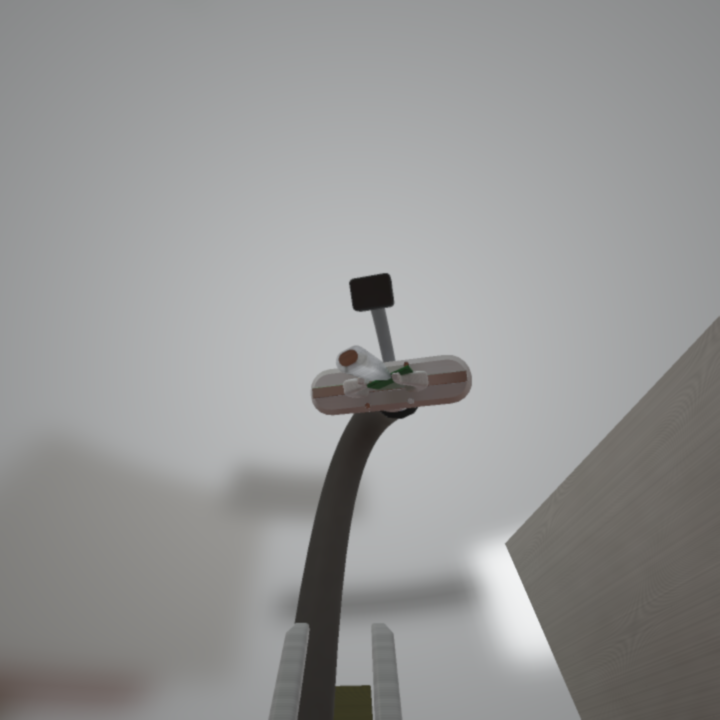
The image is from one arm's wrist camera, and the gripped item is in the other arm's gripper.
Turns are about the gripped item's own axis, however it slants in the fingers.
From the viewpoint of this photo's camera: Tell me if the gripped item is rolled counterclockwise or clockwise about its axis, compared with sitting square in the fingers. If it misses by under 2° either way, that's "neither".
counterclockwise
